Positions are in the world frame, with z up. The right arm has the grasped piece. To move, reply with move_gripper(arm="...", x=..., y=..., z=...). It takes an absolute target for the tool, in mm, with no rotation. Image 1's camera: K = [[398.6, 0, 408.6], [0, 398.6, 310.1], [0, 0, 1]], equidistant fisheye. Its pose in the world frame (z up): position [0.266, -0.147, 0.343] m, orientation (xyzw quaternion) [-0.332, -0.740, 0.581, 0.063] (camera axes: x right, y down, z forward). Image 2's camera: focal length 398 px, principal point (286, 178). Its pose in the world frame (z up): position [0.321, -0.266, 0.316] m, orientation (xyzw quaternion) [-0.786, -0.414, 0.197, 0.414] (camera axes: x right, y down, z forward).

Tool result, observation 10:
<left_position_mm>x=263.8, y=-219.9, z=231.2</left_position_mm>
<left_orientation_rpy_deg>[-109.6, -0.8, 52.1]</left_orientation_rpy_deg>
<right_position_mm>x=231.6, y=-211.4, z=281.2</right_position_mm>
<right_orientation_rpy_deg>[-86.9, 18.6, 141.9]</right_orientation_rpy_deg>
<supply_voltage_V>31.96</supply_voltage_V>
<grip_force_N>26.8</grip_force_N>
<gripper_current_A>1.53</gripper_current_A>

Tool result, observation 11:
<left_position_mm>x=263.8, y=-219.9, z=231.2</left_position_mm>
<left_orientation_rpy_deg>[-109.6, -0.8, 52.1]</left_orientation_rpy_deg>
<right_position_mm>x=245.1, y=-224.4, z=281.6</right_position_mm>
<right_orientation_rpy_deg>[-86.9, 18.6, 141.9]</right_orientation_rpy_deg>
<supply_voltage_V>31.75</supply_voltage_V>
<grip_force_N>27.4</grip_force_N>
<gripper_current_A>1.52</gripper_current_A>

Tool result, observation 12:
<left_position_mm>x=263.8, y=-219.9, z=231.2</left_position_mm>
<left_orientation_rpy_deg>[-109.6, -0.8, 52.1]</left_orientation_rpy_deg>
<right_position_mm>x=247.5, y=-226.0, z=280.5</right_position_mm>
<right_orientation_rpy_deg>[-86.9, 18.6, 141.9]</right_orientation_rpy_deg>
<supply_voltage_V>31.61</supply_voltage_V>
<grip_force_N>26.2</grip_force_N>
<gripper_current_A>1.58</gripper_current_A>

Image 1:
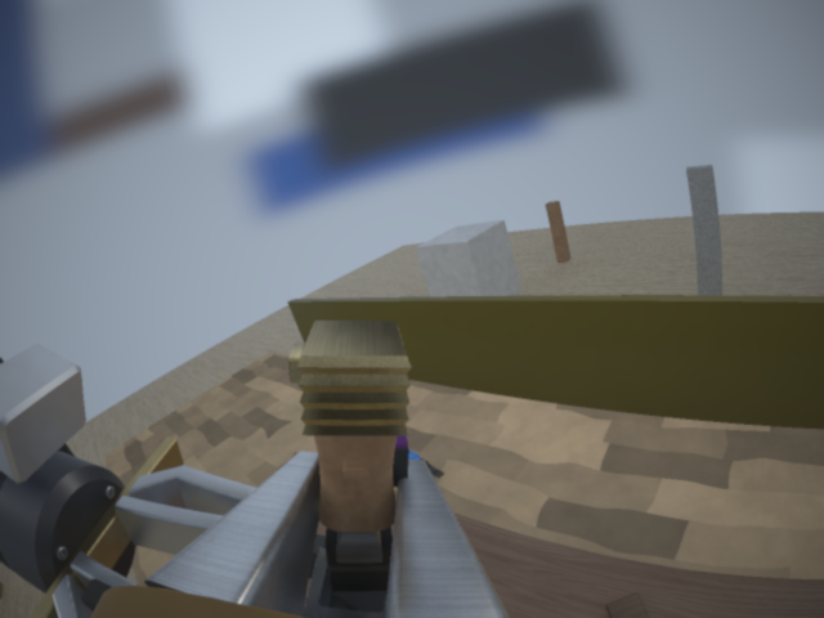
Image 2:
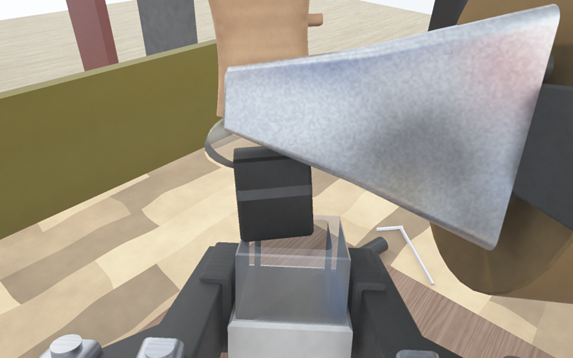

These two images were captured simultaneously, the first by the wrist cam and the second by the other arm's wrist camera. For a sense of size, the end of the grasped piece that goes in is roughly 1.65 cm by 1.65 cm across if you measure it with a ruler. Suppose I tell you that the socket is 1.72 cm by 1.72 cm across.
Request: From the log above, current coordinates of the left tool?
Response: x=263.8, y=-219.9, z=231.2
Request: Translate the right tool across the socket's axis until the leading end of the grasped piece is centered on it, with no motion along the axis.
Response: move_gripper(arm="right", x=251.3, y=-223.1, z=281.0)
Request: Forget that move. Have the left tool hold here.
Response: move_gripper(arm="left", x=263.8, y=-219.9, z=231.2)
